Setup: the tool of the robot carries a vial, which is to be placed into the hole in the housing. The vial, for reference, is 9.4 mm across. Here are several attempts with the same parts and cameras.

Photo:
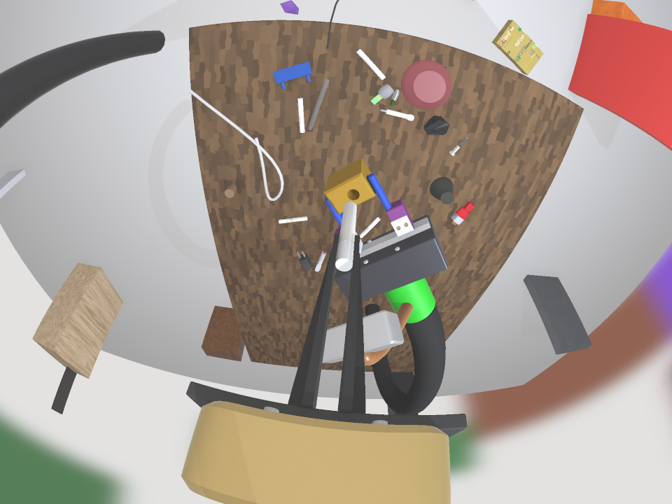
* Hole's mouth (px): (353, 195)

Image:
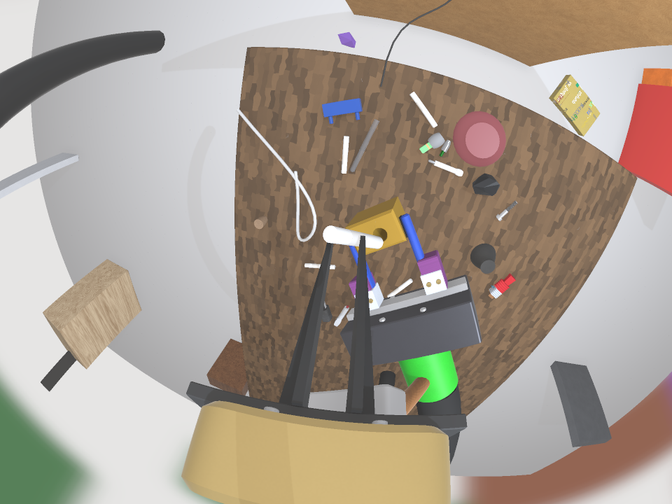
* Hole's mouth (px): (379, 235)

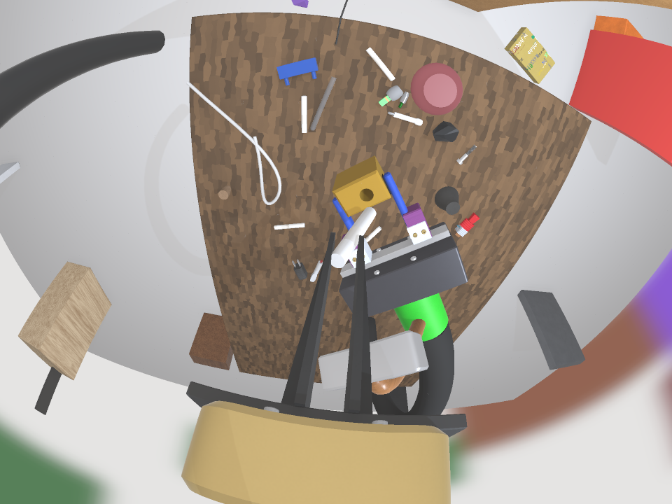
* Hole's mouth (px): (366, 195)

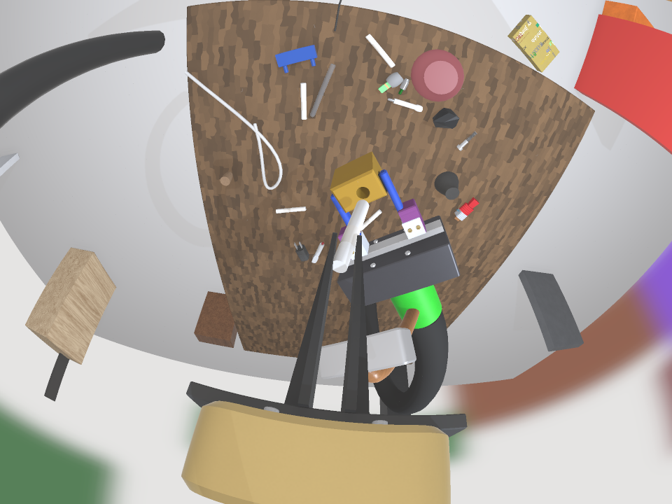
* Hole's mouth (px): (362, 193)

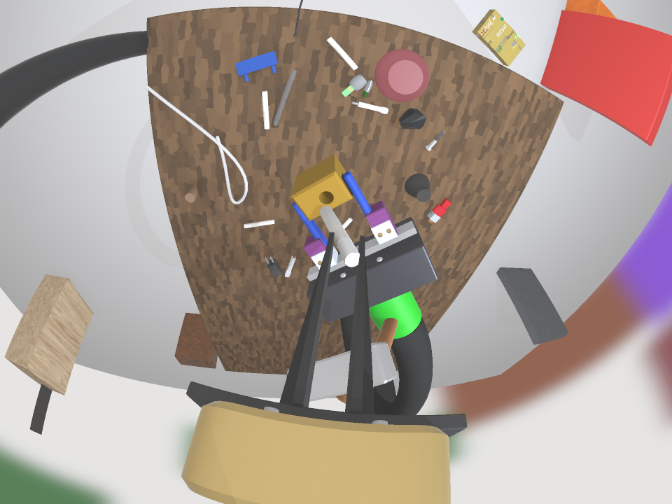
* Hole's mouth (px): (326, 198)

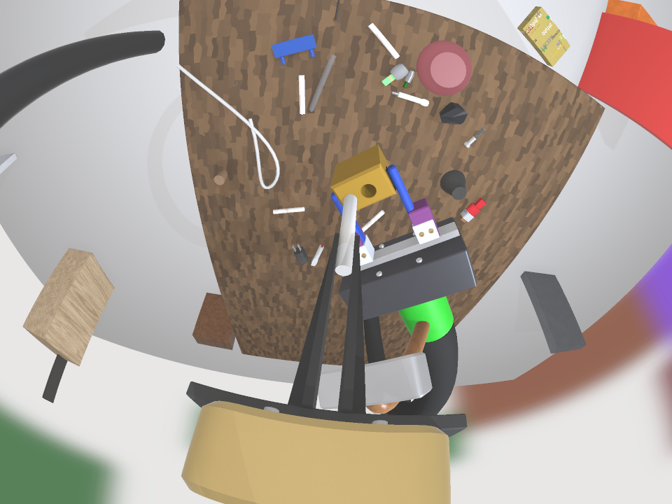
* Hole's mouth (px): (368, 191)

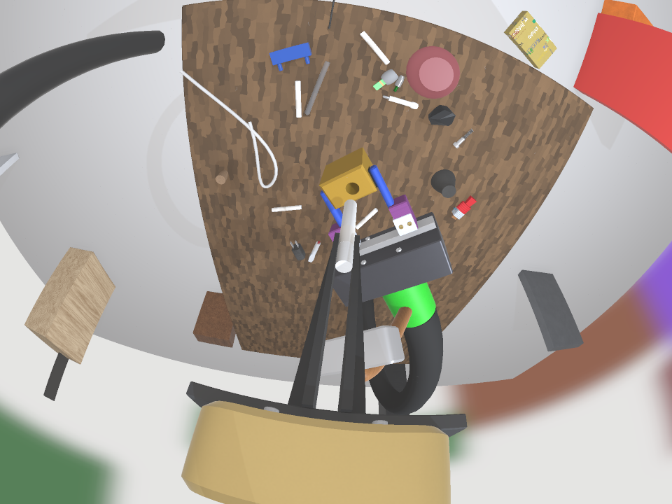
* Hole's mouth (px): (352, 188)

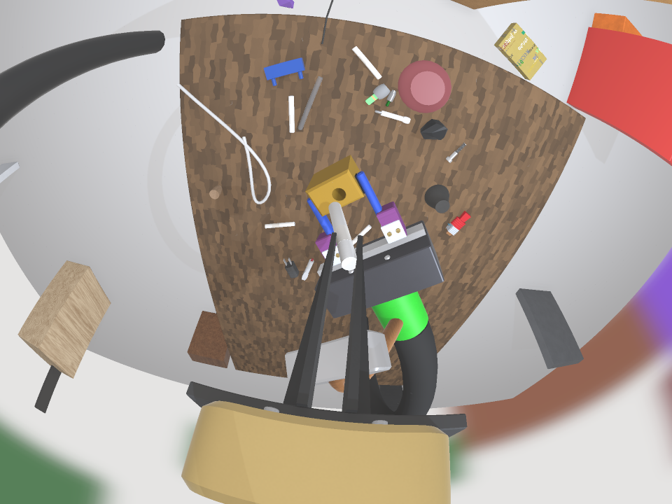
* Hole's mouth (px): (338, 194)
